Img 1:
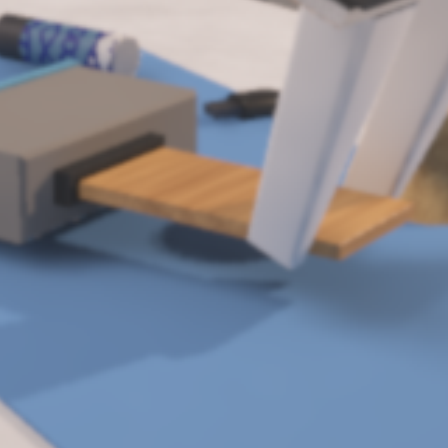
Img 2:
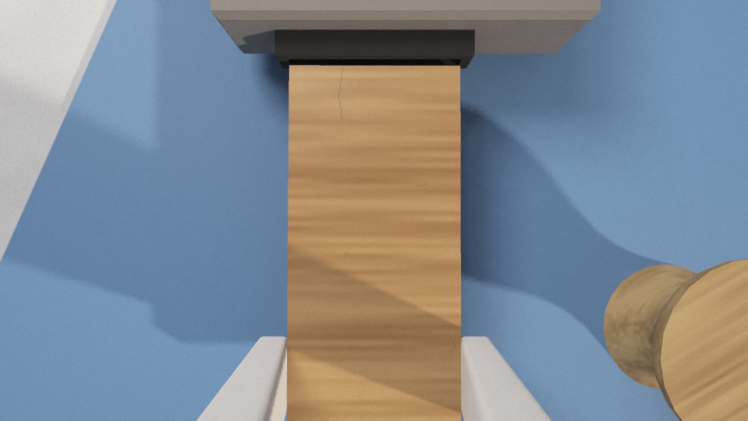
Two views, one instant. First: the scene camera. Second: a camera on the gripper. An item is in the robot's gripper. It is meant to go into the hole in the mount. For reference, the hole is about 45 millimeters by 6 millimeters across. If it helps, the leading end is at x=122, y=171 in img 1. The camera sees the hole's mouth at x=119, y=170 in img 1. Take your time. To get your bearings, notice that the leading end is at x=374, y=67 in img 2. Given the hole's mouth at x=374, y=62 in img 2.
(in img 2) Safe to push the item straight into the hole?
Yes. It's lined up and straight, so guide it straight in.
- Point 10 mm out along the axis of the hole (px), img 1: x=143, y=176
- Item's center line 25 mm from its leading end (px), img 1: x=183, y=185
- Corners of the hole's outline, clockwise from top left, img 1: x=74, y=180, x=161, y=145, x=161, y=161, x=75, y=197
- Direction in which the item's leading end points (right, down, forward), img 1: [-0.87, -0.17, 0.47]
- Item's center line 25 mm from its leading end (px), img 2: x=374, y=162
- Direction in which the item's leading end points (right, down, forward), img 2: [0.00, -1.00, 0.03]
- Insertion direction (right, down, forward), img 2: [0.00, -1.00, 0.03]
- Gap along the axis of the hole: 1.3 mm
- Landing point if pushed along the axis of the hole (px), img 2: x=374, y=62
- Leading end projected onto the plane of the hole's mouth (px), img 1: x=119, y=170
